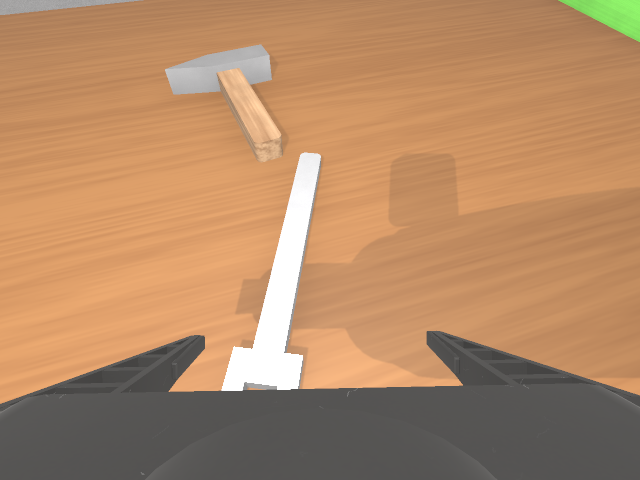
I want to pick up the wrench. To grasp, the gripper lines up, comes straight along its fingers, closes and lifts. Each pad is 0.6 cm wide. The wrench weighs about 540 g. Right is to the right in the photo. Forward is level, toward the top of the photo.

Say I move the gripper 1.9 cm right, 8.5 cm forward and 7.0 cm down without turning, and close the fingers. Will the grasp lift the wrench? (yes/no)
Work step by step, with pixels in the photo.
Open fingertips: (276, 269) and (408, 266)
Their height above the table: 0.6 cm
Way in: a finger hits the wrench at (271, 275).
Answer: no

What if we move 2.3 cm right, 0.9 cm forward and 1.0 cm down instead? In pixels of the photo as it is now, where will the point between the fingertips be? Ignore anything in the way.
(361, 329)

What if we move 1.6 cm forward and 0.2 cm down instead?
(316, 309)
